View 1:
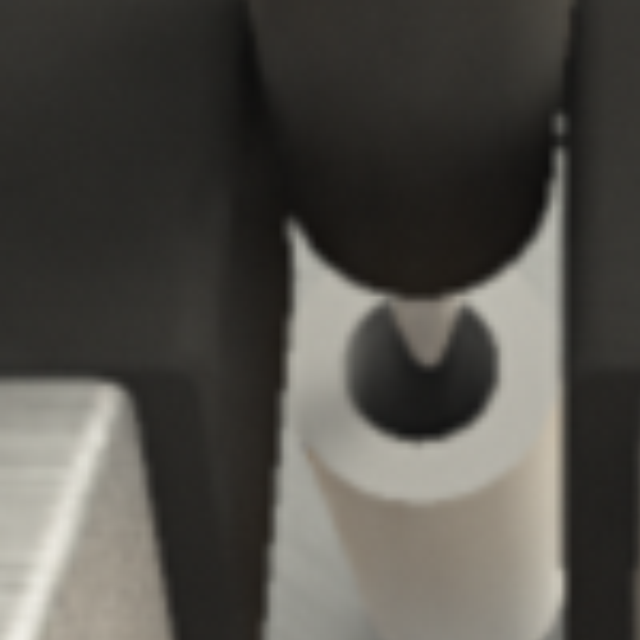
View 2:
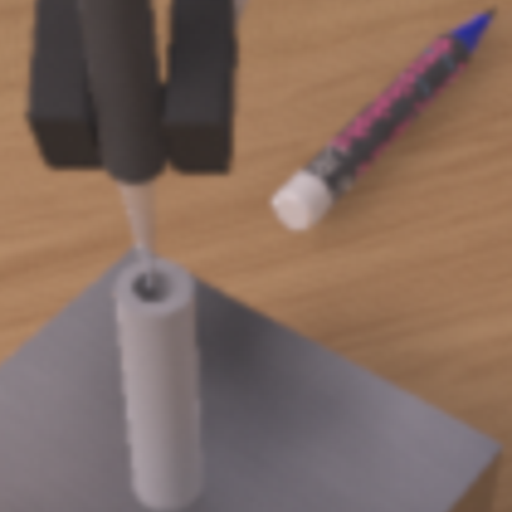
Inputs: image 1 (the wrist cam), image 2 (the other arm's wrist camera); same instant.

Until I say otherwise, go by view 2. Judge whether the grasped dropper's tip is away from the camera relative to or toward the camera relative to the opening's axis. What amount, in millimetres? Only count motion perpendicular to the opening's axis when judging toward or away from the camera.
toward, 0.5 mm
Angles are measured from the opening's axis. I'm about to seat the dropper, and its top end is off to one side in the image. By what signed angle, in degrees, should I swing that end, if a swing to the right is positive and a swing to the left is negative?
1.9°
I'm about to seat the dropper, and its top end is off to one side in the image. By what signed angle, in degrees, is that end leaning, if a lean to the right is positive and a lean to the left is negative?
-1.9°
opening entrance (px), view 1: x=421, y=366
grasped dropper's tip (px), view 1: x=428, y=351
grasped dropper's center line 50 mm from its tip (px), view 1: x=412, y=30
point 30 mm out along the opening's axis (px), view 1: x=390, y=204
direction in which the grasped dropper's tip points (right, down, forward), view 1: [-0.03, 0.29, 0.96]
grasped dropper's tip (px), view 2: x=151, y=284
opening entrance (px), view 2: x=154, y=286
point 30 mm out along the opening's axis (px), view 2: x=145, y=173
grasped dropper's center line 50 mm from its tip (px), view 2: x=126, y=84
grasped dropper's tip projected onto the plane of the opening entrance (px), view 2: x=151, y=288
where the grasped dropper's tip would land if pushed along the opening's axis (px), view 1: x=429, y=356
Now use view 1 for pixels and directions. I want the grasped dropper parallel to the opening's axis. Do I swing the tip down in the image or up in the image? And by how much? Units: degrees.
up, 0.1°
